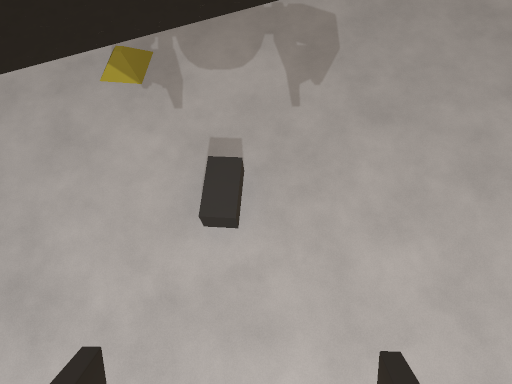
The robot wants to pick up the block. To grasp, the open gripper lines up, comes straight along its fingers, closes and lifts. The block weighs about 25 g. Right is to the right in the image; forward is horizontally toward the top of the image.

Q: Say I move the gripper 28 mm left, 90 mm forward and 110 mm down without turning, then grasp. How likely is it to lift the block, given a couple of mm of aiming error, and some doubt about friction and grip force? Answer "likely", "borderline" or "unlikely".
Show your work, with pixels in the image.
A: Open fingertips: (159, 219) and (272, 219)
Their height above the table: 28 mm
Way in: clear.
Between the pads: nothing. They close 8 mm short of it.
Answer: unlikely

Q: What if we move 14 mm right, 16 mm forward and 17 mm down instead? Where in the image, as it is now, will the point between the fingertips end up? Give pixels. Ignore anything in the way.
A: (284, 316)

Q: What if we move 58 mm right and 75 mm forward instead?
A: (400, 142)

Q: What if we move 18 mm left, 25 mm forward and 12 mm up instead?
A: (172, 271)

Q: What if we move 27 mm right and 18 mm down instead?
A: (326, 370)

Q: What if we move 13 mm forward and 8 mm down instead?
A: (241, 324)
